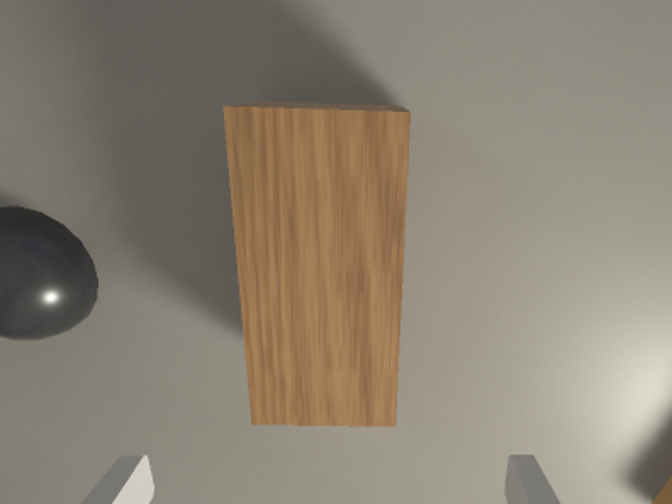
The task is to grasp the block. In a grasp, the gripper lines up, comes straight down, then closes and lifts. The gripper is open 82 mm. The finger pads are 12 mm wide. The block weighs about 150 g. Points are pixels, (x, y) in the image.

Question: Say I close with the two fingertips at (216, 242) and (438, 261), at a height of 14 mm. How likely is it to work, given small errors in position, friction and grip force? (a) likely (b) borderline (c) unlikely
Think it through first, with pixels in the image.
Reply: Way in: clear.
The fingers overlap it by 34 mm from their tips.
Width at the pads: 50 mm
Once gripped, the pads press on it head-on.
Weight: about 150 g
Center of mass: (327, 263), 1 mm horizontally from the middle of where it's gripped
The pads can hold that.
Answer: a
